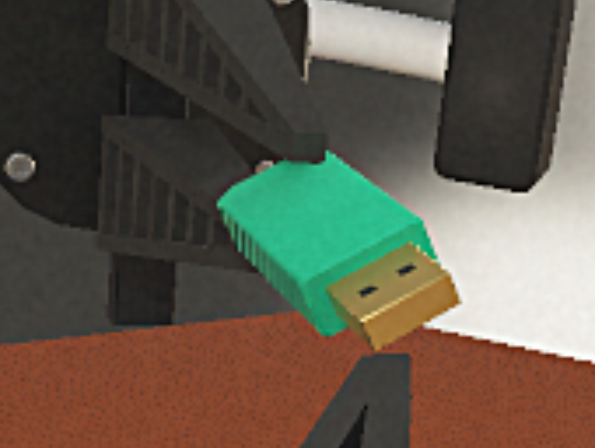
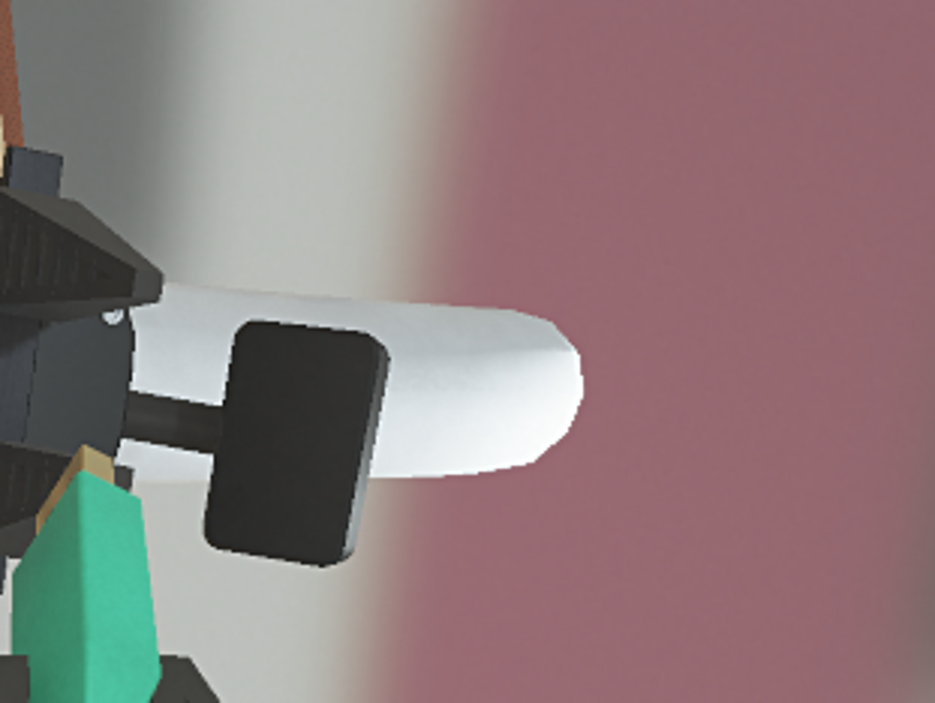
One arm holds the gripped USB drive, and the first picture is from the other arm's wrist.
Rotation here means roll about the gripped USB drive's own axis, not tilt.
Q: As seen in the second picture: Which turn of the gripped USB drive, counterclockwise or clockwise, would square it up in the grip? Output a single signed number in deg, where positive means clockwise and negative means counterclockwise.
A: -29

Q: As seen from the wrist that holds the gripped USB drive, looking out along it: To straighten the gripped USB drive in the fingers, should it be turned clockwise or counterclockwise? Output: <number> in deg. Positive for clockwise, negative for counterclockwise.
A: -29

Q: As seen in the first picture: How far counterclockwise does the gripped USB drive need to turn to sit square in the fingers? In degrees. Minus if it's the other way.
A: -29
